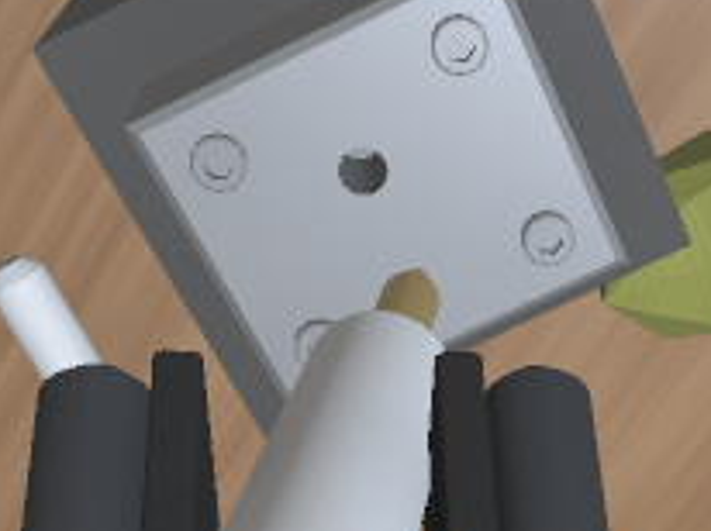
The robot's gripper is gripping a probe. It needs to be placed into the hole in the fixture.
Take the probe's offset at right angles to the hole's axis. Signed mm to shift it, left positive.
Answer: 2.8 mm

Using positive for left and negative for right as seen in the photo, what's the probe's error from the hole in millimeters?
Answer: -2.8 mm

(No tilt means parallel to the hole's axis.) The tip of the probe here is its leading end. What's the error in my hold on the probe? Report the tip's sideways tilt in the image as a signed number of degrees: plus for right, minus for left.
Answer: 10°

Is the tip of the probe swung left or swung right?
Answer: It's swung right.

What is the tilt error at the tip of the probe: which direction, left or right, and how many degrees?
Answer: Right, 10°

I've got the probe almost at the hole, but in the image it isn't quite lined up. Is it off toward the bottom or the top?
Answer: top

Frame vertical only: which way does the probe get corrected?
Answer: Toward the bottom
